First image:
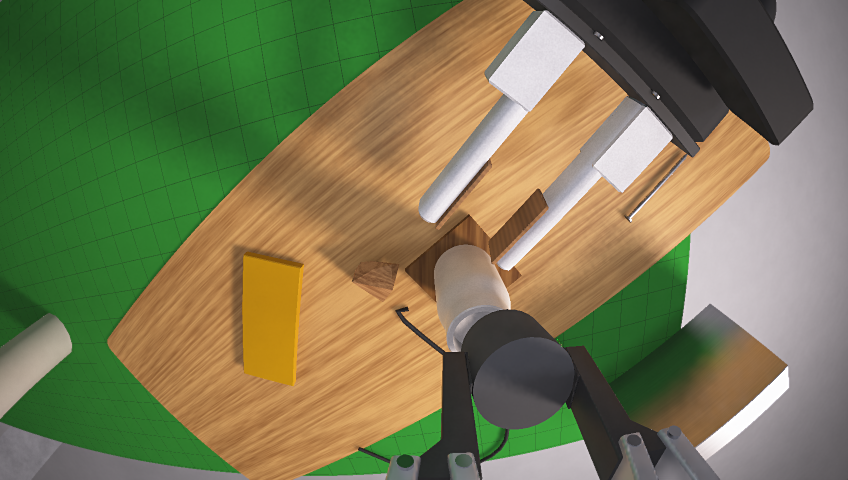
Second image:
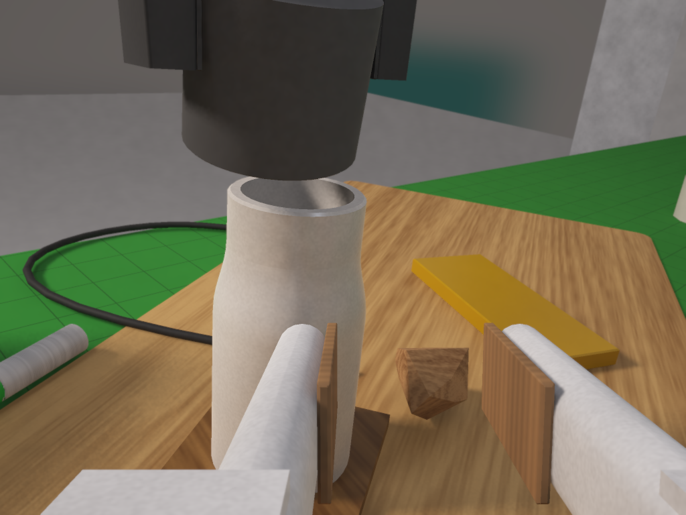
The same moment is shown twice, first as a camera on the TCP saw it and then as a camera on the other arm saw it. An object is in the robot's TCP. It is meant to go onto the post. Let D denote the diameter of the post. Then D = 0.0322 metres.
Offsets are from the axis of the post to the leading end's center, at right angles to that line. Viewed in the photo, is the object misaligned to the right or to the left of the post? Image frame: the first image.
Right

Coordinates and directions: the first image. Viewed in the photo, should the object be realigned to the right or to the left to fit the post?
Left

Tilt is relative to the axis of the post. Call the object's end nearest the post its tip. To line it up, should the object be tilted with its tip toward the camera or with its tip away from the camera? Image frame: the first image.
Tilt it 9° with its tip toward the camera.

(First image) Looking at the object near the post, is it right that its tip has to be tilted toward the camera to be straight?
Yes

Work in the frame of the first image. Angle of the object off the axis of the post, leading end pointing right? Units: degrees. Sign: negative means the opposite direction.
-5

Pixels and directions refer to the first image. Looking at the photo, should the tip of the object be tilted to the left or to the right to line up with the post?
To the right.
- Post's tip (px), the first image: [482, 337]
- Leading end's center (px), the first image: [504, 350]
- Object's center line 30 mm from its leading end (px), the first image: [524, 383]
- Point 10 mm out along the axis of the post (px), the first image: [485, 349]
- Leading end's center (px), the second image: [270, 142]
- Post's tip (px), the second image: [298, 191]
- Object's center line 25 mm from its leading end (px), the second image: [283, 22]
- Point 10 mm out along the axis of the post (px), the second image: [300, 148]
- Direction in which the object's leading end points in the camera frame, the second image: [-0.17, 0.83, 0.53]
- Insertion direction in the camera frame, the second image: [-0.10, 0.92, 0.38]
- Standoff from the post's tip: 11.6 mm
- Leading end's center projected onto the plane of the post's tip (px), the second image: [268, 194]
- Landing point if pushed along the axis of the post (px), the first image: [499, 336]
